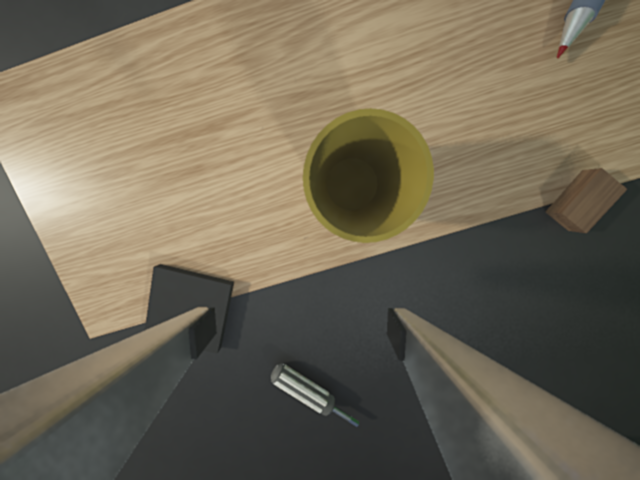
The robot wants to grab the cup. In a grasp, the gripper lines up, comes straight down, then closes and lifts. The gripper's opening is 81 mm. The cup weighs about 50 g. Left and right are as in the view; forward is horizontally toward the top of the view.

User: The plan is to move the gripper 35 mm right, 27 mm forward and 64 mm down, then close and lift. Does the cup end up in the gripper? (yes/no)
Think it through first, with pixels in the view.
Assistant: Open fingertips: (300, 240) and (415, 240)
Their height above the table: 41 mm
Way in: clear.
The fingers overlap it by 37 mm from their tips.
They meet a corner or a slope.
That's too steep for friction to hold.
Answer: no
